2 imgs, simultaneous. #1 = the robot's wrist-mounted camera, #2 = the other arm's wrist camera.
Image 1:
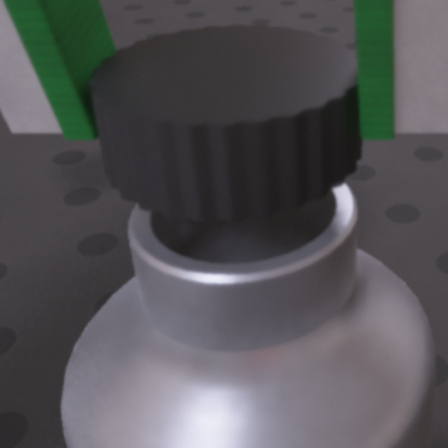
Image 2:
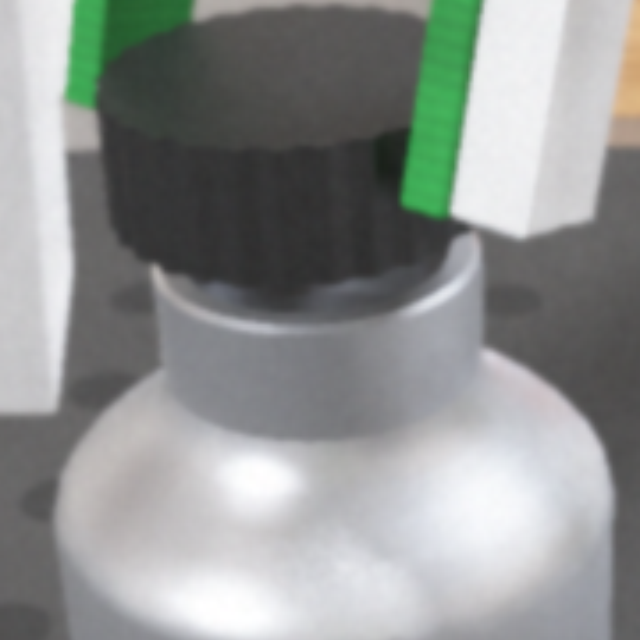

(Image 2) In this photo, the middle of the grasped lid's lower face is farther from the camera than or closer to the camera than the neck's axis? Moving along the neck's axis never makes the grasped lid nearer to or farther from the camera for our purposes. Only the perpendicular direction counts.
Closer

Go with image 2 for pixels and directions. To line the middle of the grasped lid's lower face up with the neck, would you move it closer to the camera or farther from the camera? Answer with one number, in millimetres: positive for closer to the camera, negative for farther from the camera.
-4
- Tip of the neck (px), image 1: (246, 206)
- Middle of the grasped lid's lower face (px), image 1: (238, 150)
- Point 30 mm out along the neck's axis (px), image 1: (232, 39)
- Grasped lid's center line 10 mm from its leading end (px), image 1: (234, 97)
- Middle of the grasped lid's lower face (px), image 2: (297, 201)
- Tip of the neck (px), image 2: (315, 249)
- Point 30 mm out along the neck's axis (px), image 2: (299, 1)
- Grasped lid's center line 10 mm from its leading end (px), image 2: (291, 118)
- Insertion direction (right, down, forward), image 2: [0.07, 0.86, 0.51]
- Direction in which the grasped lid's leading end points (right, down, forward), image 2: [0.07, 0.86, 0.51]
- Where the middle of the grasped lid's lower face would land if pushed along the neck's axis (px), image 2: (302, 267)
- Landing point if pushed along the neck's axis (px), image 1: (242, 191)
